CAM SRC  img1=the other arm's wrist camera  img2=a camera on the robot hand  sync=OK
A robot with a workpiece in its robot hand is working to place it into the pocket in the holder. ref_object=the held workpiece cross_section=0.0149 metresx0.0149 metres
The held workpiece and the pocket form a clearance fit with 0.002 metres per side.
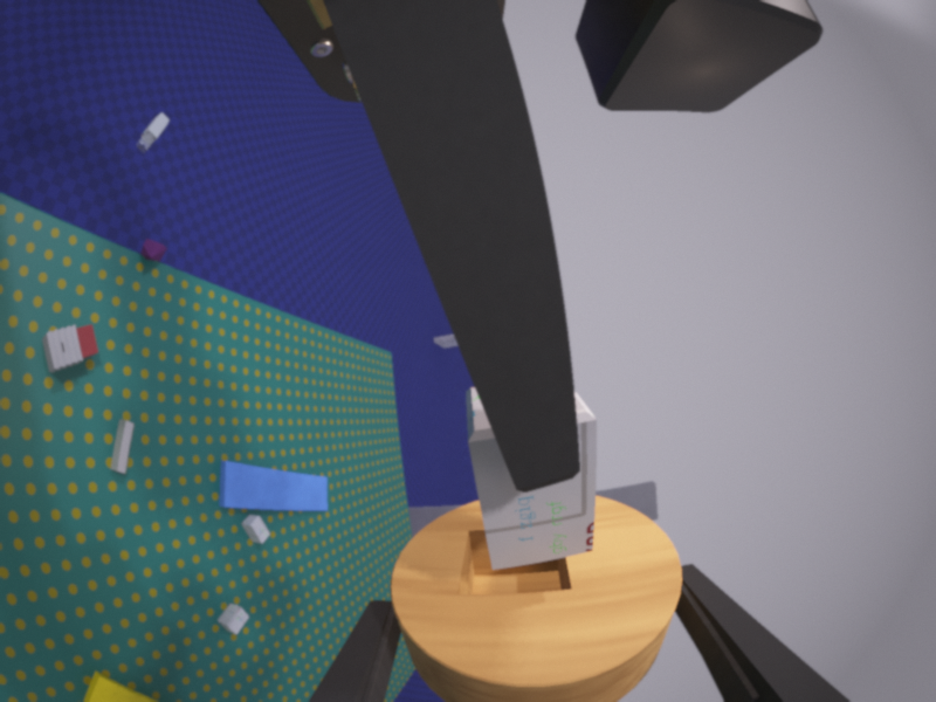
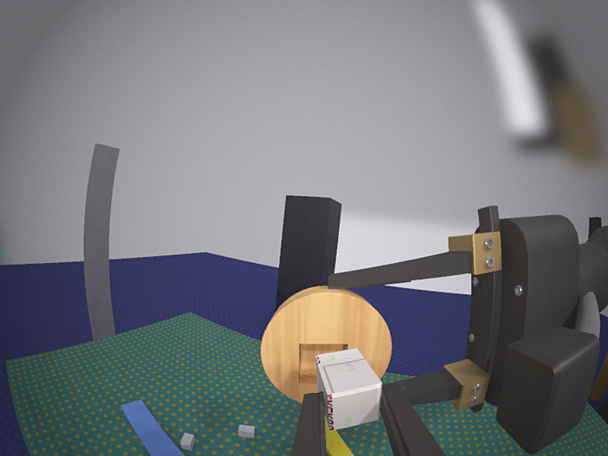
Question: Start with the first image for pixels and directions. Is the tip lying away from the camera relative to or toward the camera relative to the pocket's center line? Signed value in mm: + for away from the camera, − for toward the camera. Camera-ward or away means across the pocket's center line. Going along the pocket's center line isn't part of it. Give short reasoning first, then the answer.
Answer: The first image: tip at (535, 531), pocket at (514, 557)
The second image: tip at (336, 367), pocket at (322, 364)
Let g be the gap along the axis, d the offset away from the first image's camera, and s the offset to the right in the first image
s ≈ 3.7 mm
In the first image it looks 4.1 mm out along the axis: 0.75 g + 0.66 d - 0.02 s = 4.1
In the second image it looks 4.7 mm across the axis (right is positive): -0.99 d + 0.12 s = 4.7
Solving: g = 9.3 mm, d = -4.3 mm
So: -4.3
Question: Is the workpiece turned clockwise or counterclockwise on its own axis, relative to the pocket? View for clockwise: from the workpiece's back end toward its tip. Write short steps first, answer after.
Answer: Across its tip, its midline runs from (495, 538) to (574, 523)
Matched to the pocket, that would run from (495, 535) to (575, 526)
So it's rolled about 6° counterclockwise
So: Counterclockwise
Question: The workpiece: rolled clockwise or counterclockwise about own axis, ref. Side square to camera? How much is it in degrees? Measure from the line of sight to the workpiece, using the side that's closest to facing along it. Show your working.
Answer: Across its tip, its midline runs from (495, 538) to (574, 523)
Square to the camera, that would run from (495, 535) to (575, 527)
So it's rolled about 7° counterclockwise
So: Counterclockwise, 7°
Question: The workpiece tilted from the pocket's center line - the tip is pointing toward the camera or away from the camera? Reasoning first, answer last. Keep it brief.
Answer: If it were straight, the workpiece would be seen about 52° from end-on
It's seen about 44° from end-on
Its back end leans 52 - 44 = 8° toward the camera, so its tip points away from the camera
So: Away
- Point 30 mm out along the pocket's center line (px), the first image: (504, 406)
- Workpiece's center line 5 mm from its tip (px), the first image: (533, 509)
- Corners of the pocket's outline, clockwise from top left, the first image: (468, 530), (559, 525), (571, 589), (457, 594)
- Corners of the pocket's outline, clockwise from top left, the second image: (299, 343), (348, 343), (344, 383), (298, 383)
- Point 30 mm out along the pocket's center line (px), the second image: (326, 410)
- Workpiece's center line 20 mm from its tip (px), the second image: (352, 401)
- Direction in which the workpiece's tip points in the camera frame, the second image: [-0.10, 0.04, 0.99]
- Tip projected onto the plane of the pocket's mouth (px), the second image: (334, 356)
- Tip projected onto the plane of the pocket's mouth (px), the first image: (535, 572)
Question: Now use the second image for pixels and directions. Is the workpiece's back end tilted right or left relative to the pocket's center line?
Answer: Right
